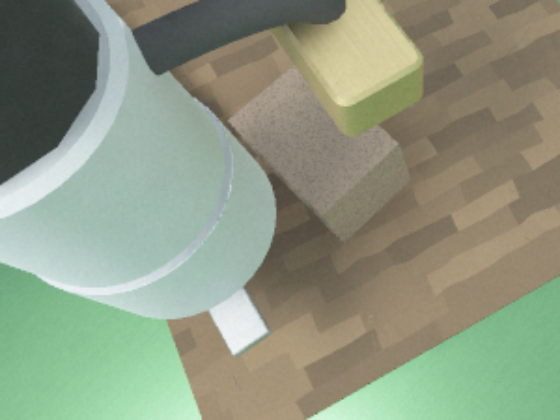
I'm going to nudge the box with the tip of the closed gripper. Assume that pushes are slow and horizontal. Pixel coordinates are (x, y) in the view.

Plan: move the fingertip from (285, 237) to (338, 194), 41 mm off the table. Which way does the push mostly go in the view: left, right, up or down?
right

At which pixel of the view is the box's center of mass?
(324, 151)

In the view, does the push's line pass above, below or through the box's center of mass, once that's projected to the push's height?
Below it

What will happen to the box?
It slides, and turns counterclockwise by about 25° (seen from above).
